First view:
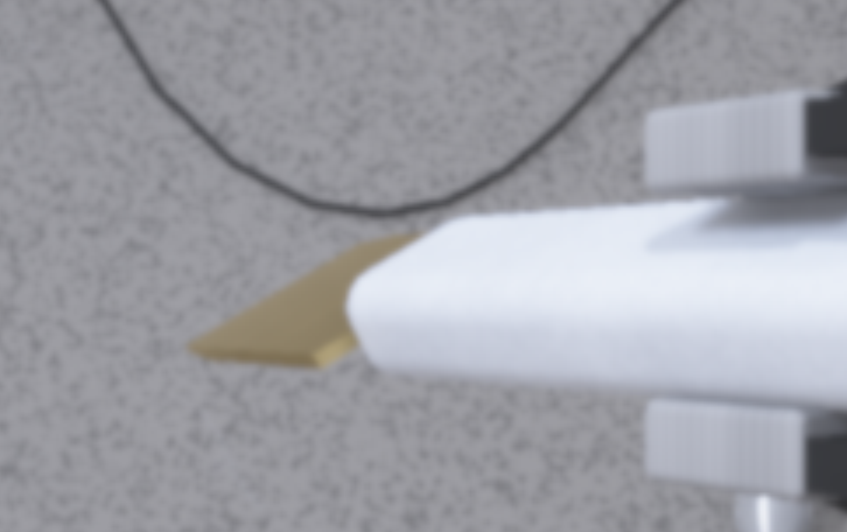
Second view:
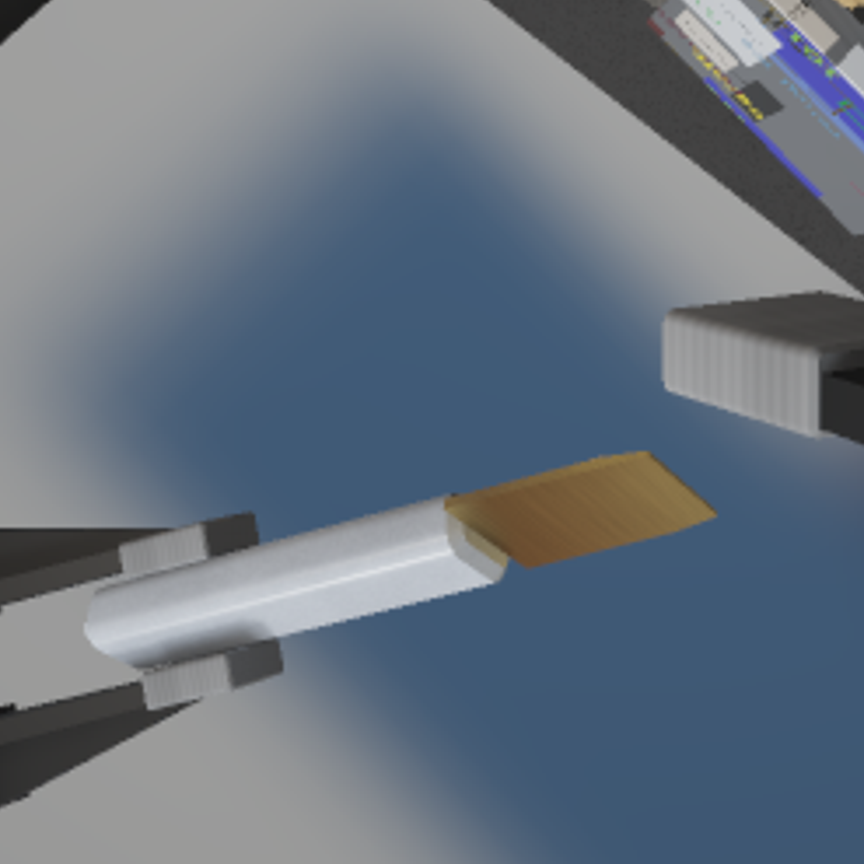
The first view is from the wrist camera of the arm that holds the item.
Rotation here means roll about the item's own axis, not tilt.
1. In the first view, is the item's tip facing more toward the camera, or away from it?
away
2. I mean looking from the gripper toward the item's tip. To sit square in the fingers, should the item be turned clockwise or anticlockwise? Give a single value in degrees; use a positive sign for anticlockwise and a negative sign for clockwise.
-29
